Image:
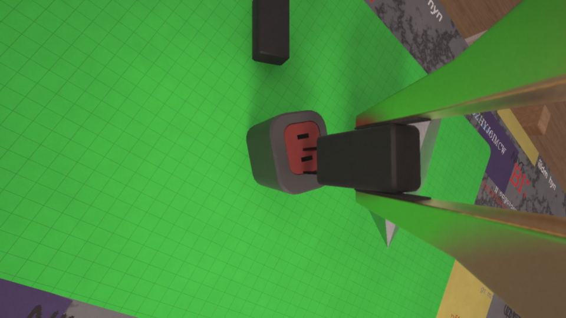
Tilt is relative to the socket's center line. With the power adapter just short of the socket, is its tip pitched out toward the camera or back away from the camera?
Out toward the camera
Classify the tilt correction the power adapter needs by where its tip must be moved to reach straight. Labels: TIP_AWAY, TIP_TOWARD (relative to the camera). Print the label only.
TIP_AWAY
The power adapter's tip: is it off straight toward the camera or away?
Toward, by 6°.
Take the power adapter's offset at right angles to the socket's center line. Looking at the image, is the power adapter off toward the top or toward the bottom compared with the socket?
It's off toward the bottom of the image.
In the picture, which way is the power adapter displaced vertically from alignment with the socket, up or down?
Down
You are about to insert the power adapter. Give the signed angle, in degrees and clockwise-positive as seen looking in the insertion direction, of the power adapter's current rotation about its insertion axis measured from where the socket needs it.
+11°
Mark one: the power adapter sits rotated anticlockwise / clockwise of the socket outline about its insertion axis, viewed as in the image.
clockwise
